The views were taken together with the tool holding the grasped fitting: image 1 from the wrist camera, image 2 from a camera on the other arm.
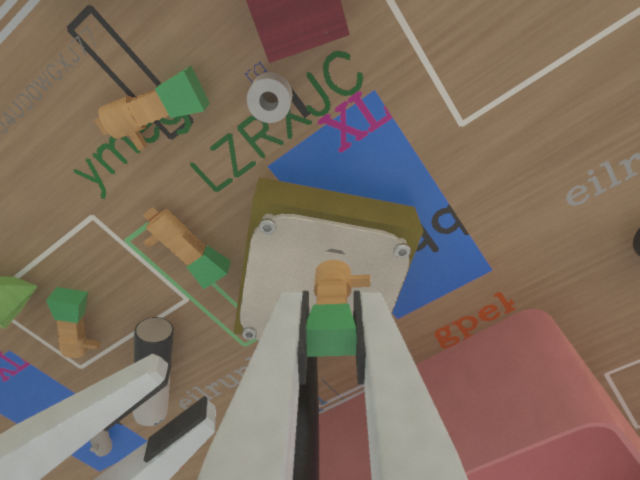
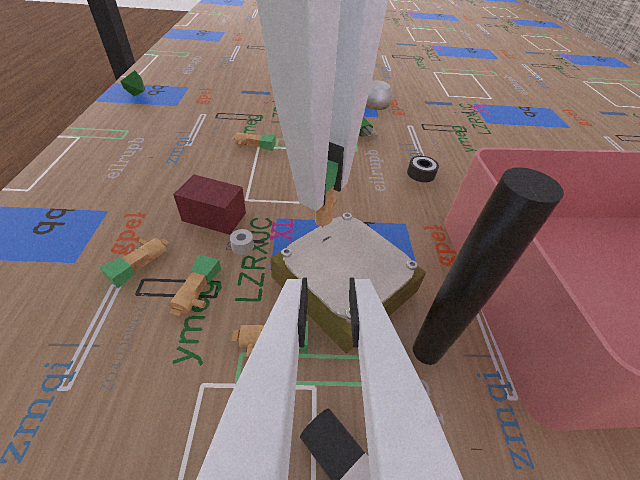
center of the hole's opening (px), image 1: [336, 251]
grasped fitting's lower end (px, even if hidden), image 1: [333, 264]
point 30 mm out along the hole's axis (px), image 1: [338, 300]
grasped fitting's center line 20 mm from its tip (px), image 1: [332, 296]
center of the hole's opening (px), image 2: [326, 238]
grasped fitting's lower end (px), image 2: [324, 224]
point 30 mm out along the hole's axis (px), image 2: [330, 203]
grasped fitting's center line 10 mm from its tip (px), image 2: [323, 212]
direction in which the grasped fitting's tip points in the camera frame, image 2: [0.01, 0.69, 0.72]
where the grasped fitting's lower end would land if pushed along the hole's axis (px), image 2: [322, 238]
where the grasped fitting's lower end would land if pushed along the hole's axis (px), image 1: [332, 246]

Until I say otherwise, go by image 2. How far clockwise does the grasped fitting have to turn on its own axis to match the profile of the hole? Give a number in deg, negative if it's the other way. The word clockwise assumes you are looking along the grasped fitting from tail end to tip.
16

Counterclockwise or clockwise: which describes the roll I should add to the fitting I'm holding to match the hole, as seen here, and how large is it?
Clockwise, 16°.

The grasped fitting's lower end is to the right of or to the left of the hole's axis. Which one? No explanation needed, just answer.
left

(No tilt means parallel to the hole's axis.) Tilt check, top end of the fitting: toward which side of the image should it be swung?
Right

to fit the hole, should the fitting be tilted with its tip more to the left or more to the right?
left

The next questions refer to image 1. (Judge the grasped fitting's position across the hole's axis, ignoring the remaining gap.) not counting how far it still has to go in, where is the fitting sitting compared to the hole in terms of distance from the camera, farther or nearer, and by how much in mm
nearer, 2.2 mm
